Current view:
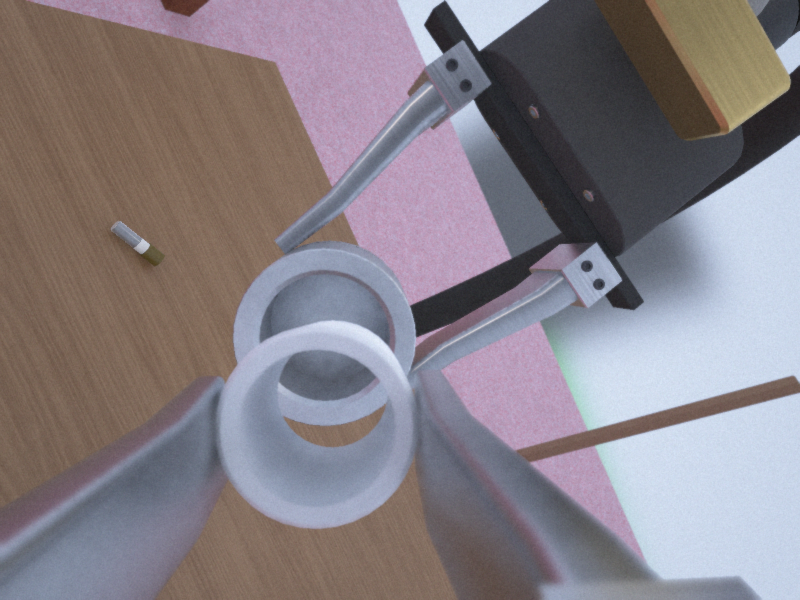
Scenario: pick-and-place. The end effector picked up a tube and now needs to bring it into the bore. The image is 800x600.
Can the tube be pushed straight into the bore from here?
Not yet. Tilt the tube's back end 3 deg right and 11 deg away from the camera, pivoting on its leading end. Shift the tube 5.5 mm left and 6.2 mm toward the camera. Then push it straight in.

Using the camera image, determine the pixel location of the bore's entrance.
(324, 340)

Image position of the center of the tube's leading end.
(332, 392)

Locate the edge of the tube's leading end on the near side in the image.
(349, 322)

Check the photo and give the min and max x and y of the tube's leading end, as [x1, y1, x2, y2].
[260, 320, 404, 463]

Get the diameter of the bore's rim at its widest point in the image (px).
132

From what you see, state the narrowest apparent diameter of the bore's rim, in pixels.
126

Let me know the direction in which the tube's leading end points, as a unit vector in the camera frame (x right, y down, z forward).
[-0.05, 0.01, 1.00]

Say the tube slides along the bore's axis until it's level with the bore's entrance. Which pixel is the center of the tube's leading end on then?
(337, 362)
